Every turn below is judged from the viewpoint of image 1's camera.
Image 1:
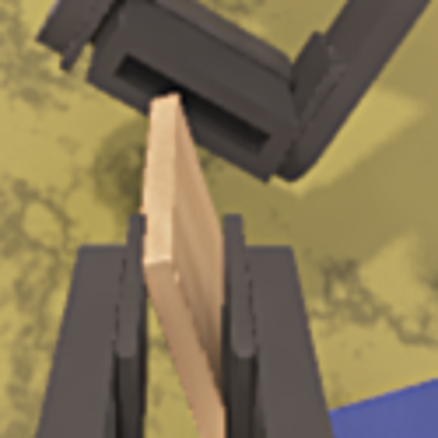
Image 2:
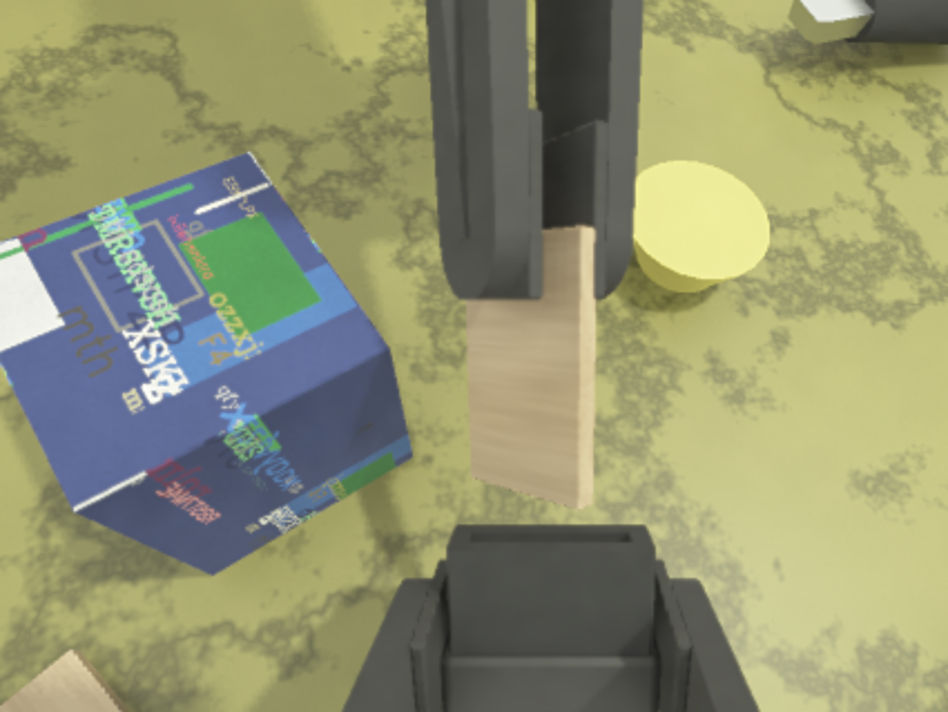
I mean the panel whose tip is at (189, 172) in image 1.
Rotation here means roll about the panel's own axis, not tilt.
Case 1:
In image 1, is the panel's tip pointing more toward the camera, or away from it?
Away
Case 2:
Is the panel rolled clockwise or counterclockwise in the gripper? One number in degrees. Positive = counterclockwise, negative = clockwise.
+16.7
